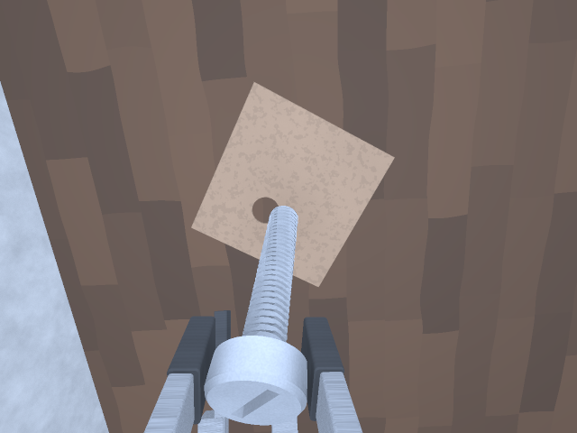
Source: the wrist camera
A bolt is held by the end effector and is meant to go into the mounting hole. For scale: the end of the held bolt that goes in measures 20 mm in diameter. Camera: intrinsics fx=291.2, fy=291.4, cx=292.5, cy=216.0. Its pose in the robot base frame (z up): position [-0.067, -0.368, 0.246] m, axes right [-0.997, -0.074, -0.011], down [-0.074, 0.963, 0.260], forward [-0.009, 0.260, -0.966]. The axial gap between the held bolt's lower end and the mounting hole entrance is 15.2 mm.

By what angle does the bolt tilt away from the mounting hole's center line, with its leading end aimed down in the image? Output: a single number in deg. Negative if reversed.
-19
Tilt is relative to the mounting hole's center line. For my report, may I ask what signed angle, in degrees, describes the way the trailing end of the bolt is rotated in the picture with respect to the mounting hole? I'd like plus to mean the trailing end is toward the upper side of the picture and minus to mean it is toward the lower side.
-19°
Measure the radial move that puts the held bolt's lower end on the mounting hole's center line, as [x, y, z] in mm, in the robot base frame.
[14.4, 0.4, 0.0]
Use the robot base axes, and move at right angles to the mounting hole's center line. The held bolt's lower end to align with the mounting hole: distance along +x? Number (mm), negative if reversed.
14.4
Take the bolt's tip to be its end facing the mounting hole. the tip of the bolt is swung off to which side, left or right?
right
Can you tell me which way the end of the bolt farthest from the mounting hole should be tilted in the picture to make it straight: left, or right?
Right
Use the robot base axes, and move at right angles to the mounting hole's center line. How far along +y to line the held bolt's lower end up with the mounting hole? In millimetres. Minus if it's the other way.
0.4
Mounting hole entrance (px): (265, 210)
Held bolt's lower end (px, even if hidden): (284, 216)
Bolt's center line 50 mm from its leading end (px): (275, 267)
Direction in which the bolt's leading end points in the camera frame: [0.06, -0.56, 0.83]
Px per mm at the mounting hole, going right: 1.3
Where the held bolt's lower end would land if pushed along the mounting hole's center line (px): (284, 211)
